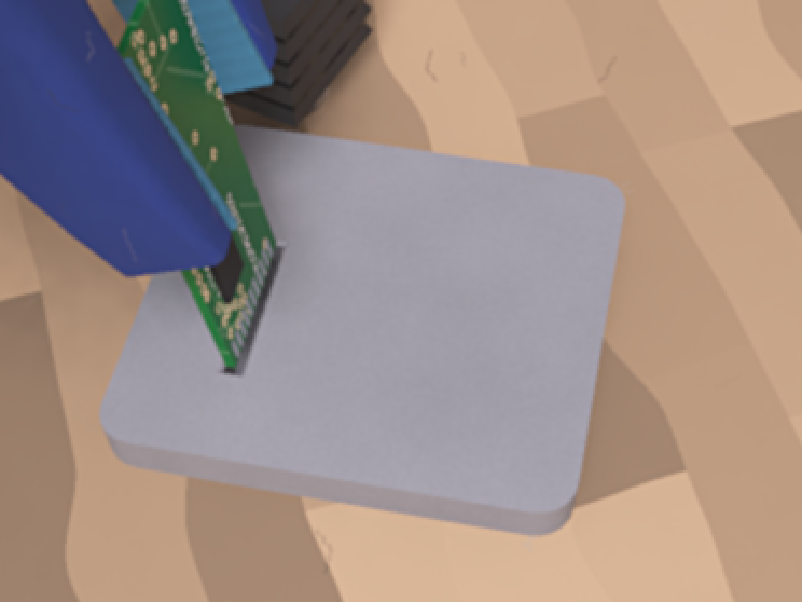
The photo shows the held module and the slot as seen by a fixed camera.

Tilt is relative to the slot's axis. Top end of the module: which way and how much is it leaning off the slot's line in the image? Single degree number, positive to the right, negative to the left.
-8.1°
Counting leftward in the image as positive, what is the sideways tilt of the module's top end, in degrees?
8.1°
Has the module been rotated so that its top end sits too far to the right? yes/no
no
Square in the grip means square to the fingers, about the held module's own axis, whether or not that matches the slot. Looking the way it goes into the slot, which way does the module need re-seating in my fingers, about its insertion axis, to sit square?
Counterclockwise
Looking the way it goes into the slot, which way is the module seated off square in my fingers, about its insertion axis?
Clockwise
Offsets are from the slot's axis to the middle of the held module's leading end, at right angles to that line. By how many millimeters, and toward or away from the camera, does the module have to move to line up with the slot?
2.0 mm away from the camera.
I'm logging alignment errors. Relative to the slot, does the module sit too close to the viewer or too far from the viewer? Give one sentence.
It sits too close to the viewer.
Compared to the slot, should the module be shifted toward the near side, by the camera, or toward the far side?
Toward the far side, 2.0 mm.
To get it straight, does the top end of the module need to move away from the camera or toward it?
Toward
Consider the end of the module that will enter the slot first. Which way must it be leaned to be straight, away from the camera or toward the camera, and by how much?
Away from the camera, 3.8°
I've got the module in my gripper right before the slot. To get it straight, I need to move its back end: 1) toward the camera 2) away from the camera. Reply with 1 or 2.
1
